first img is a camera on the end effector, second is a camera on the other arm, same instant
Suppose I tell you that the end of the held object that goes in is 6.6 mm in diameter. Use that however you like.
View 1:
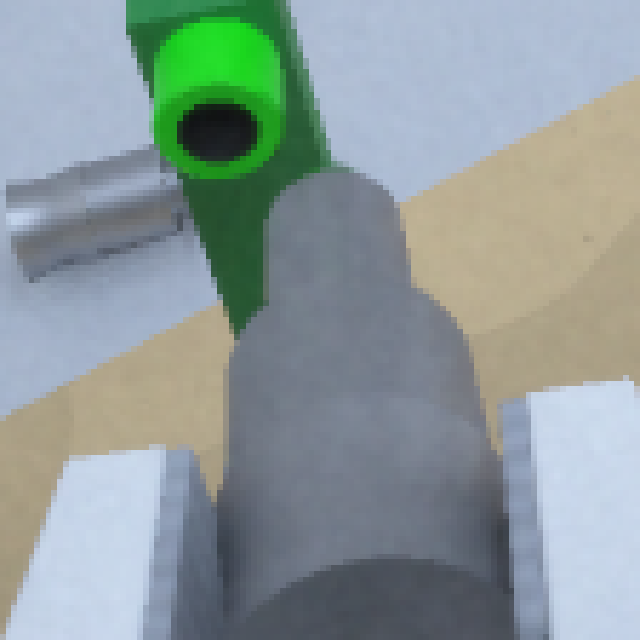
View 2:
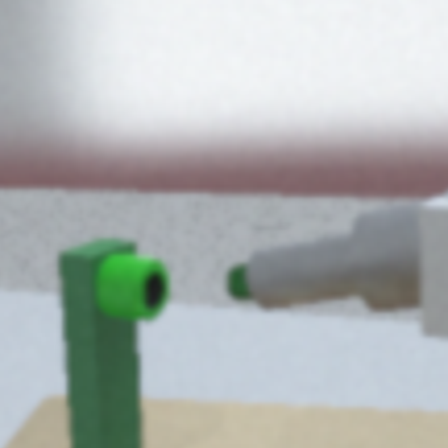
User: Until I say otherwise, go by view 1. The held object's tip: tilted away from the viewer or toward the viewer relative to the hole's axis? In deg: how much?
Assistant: 14.8° away
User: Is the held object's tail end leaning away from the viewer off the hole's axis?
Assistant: no
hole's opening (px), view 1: (218, 132)
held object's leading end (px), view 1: (330, 196)
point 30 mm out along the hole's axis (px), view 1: (218, 423)
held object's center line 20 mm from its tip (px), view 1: (345, 341)
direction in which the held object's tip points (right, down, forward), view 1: [-0.08, -0.30, 0.95]
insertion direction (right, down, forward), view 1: [-0.08, -0.54, 0.84]
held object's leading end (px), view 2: (233, 284)
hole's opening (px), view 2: (153, 290)
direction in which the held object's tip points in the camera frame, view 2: [-0.78, 0.09, 0.62]
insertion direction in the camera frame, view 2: [-0.79, -0.17, 0.59]
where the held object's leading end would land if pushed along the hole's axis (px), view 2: (182, 277)
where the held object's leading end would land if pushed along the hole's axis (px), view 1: (323, 108)
